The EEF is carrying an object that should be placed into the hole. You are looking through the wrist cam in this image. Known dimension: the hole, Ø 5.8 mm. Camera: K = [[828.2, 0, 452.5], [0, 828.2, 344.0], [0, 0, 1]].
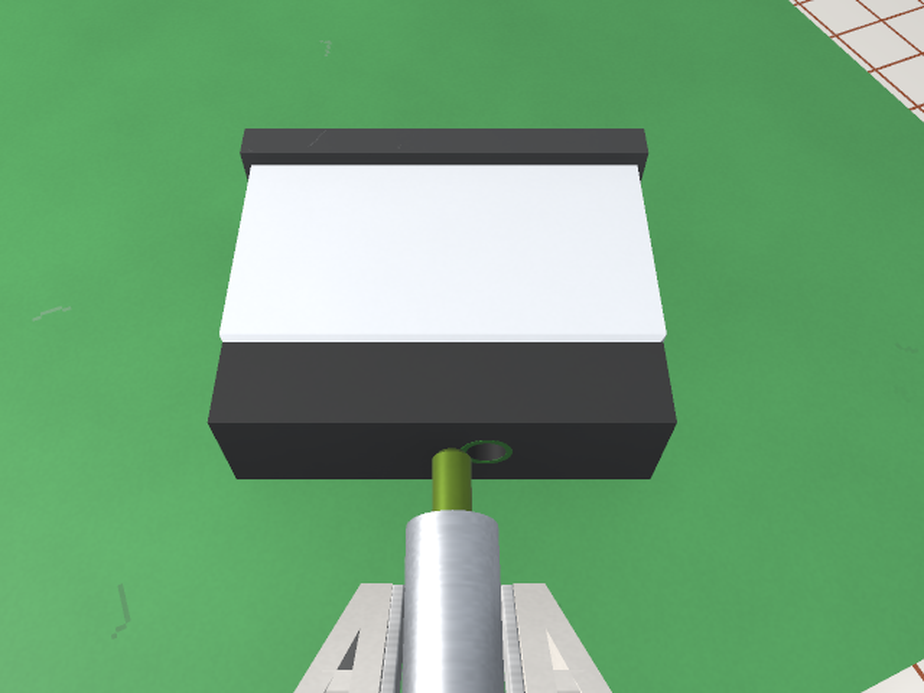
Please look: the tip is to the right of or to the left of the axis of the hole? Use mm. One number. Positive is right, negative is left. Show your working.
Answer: Tip at (451, 454), hole at (486, 452)
Gap along the axis ≈ 1.4 mm
Pushed straight in, it lands at (451, 445)
Its miss has a component of 34.5 px left
Scale that way ≈ 6.92 px/mm
Offset = 34.5 / 6.92 = 5.0 mm
Final answer: -5.0

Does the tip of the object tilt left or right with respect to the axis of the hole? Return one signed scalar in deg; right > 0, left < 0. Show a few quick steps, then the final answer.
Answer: Tip at (451, 454)
20 mm back along its center line: (452, 594)
If it were straight, that would be at (451, 594)
The difference has a component of 1.1 px right
At about 7.75 px/mm, that's 1.1 / 7.75 = 0.1 mm
Its tail end leans asin(0.1 / 20) = 0° that way
Final answer: 0

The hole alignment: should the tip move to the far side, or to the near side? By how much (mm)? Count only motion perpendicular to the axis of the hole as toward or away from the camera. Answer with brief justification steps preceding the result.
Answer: Tip at (451, 454), hole at (486, 452)
Gap along the axis ≈ 1.4 mm
Pushed straight in, it lands at (451, 445)
Its miss has a component of 6.9 px to the near side
Scale that way ≈ 3.12 px/mm
Offset = 6.9 / 3.12 = 2.2 mm
Final answer: 2.2 mm to the far side
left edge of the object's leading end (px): (438, 454)
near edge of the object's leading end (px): (451, 448)
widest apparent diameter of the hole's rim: 39 px
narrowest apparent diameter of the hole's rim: 18 px
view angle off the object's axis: 64°
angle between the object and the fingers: 37°
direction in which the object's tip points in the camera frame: [-0.01, -0.83, 0.56]
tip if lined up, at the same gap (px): (486, 460)
